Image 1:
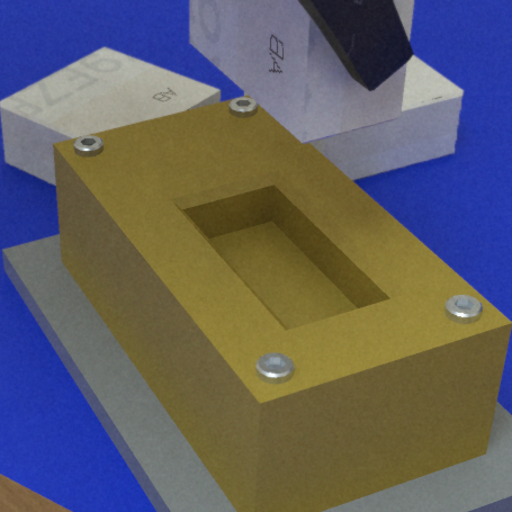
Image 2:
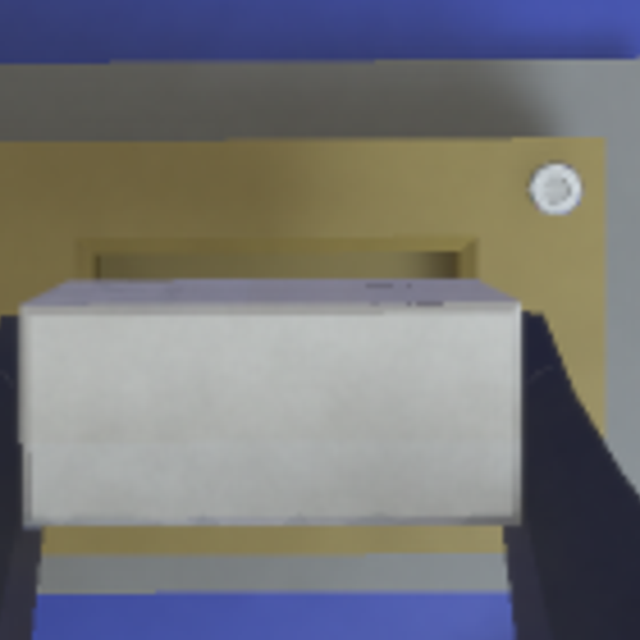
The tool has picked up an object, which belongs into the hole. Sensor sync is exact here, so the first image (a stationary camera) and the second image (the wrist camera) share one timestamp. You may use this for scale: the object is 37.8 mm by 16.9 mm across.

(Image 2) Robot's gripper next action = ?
It's lined up and straight, so push it straight in.

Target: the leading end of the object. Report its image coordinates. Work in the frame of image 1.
x=288, y=82

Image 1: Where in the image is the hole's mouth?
x=281, y=243

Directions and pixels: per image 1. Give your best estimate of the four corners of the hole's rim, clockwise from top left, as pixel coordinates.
x=182, y=201, x=274, y=177, x=392, y=290, x=290, y=321

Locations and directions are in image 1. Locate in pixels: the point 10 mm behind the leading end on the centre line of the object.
x=291, y=23

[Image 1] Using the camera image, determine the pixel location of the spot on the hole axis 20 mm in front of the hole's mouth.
x=287, y=143

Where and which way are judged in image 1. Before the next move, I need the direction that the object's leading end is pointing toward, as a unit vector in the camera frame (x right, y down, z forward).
[0.05, 0.78, 0.62]

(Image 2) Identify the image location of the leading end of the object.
x=272, y=368

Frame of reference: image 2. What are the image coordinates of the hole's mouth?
x=277, y=341

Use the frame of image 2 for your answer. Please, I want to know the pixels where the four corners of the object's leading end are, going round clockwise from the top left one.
x=78, y=288, x=465, y=285, x=466, y=449, x=80, y=450

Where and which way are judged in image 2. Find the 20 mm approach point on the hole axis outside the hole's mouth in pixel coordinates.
x=277, y=357

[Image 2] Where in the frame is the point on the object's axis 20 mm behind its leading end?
x=271, y=390

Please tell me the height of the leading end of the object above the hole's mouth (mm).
31.0 mm

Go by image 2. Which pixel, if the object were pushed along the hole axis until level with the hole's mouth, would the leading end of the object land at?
x=272, y=342

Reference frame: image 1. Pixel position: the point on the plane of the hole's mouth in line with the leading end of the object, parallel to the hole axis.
x=279, y=242
